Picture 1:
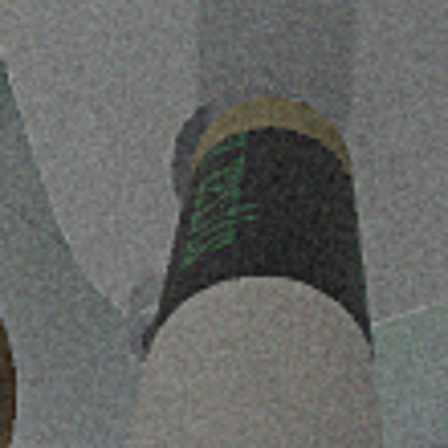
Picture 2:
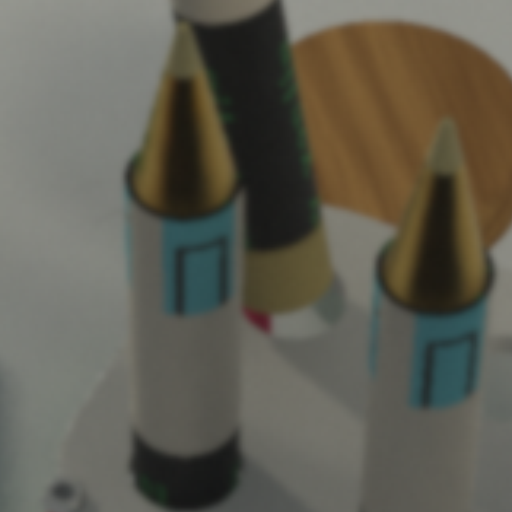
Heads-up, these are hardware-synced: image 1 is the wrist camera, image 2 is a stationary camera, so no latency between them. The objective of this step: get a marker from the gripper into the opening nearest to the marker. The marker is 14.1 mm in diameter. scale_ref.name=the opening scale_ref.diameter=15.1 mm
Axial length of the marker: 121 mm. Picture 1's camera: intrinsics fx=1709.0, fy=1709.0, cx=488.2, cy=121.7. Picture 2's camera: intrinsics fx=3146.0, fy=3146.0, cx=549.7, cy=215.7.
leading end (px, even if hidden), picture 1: (272, 172)
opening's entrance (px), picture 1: (254, 167)
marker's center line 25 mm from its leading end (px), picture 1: (267, 259)
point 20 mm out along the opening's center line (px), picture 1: (248, 173)
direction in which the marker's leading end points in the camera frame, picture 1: [-0.11, -0.23, 0.97]
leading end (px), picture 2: (283, 285)
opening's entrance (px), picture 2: (293, 296)
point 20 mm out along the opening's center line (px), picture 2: (296, 201)
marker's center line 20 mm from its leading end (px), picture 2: (260, 172)
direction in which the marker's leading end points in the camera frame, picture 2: [0.10, 0.77, 0.63]
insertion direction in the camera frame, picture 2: [-0.08, 0.66, 0.75]
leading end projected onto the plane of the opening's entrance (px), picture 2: (283, 301)
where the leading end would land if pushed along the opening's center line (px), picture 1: (273, 171)
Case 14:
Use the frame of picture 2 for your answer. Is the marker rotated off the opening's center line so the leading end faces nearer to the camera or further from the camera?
nearer
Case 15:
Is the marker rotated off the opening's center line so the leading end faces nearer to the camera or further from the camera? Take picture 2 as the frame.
nearer
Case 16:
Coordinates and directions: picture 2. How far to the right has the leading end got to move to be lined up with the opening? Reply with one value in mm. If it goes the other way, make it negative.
1.4
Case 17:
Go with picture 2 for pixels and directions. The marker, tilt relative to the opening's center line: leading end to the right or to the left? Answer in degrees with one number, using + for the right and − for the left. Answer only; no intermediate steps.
10
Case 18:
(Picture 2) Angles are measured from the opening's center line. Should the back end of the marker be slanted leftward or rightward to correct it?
It should be slanted rightward.
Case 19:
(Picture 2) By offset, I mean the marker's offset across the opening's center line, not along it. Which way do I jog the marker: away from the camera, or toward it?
away
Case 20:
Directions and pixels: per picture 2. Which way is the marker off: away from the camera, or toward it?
toward
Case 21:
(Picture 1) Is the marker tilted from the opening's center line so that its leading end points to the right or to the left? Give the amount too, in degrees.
0°
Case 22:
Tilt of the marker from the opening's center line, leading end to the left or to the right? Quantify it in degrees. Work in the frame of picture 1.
0°
